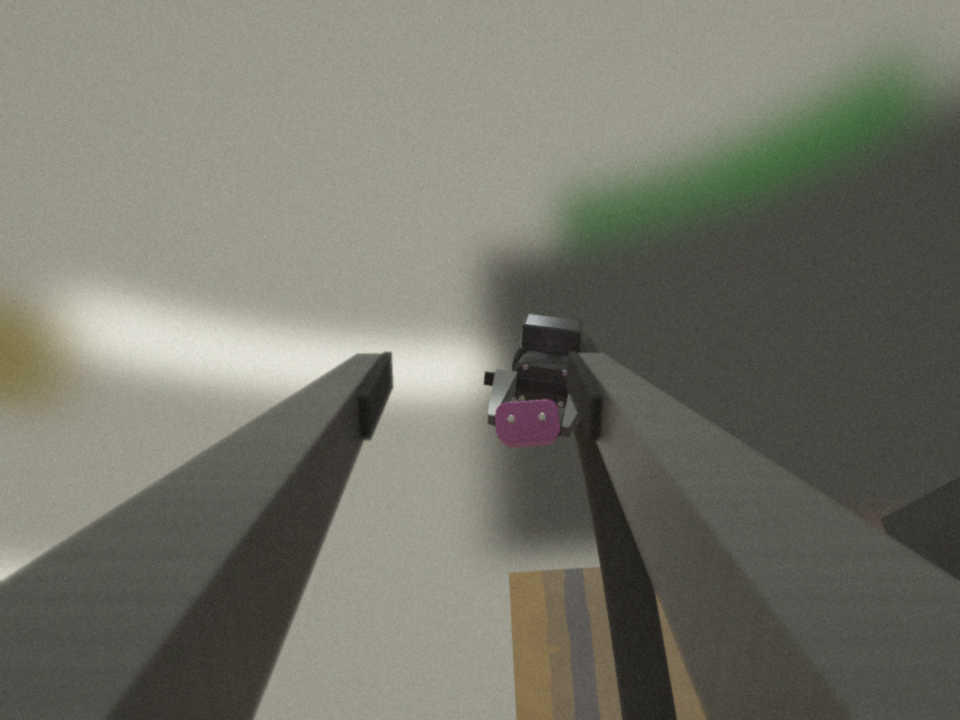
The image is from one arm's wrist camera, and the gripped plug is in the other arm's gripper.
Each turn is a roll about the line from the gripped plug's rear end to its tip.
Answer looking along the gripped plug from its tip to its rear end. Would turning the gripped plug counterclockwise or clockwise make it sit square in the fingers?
clockwise
